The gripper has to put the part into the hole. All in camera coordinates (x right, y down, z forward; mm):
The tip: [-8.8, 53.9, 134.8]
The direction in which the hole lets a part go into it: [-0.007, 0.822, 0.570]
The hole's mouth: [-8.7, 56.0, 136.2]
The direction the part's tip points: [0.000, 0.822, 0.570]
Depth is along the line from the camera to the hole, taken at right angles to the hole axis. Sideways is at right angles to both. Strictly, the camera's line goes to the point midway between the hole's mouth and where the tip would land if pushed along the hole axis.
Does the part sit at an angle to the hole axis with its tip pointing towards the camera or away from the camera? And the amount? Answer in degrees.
0 degrees

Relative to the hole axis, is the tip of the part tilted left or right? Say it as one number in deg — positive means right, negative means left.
0

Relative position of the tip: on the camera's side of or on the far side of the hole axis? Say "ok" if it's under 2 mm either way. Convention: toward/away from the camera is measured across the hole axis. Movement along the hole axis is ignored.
ok

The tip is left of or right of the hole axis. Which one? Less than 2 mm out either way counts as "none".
none
